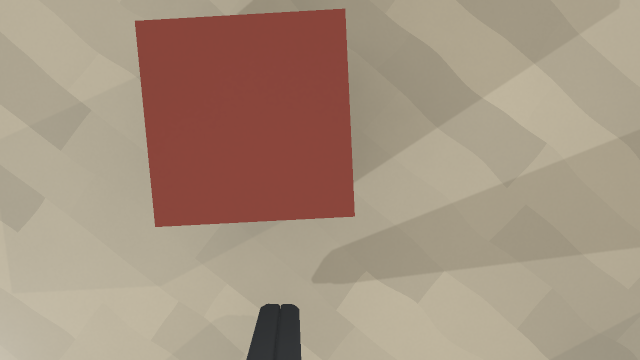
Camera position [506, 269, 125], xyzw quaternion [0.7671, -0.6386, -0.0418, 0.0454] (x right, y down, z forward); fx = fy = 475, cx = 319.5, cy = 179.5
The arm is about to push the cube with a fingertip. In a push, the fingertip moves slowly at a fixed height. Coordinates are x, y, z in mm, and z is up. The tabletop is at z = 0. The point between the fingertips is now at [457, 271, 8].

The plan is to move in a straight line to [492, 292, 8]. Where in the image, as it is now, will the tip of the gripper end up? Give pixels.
[220, 158]

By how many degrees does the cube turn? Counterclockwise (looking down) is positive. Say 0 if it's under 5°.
-19
